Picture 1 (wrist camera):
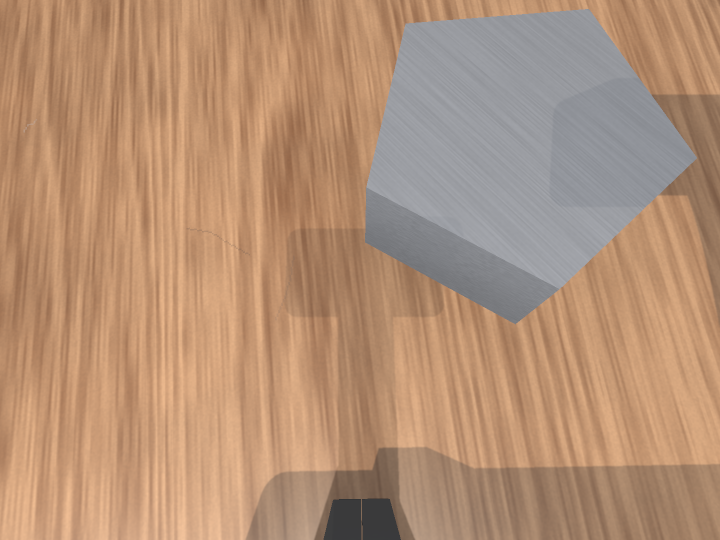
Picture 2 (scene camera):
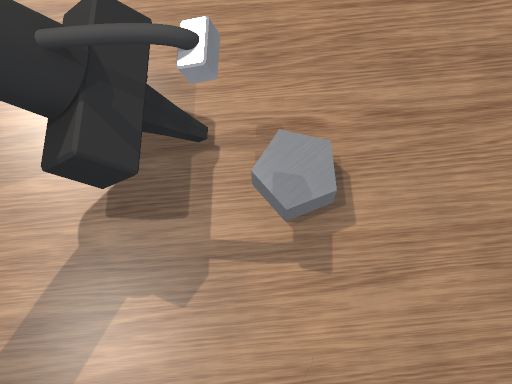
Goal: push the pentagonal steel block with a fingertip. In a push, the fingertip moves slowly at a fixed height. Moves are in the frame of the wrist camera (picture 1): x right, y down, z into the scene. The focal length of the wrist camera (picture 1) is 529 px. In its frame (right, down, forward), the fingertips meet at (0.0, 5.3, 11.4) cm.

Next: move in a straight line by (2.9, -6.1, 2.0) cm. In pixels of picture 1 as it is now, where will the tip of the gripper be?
(473, 236)

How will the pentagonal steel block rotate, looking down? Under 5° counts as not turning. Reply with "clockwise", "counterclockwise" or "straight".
straight

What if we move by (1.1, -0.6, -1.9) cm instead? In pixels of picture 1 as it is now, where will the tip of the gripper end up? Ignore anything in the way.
(422, 529)

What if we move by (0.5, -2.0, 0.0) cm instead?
(384, 420)

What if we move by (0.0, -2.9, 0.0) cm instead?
(361, 378)

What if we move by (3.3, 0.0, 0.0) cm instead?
(514, 514)
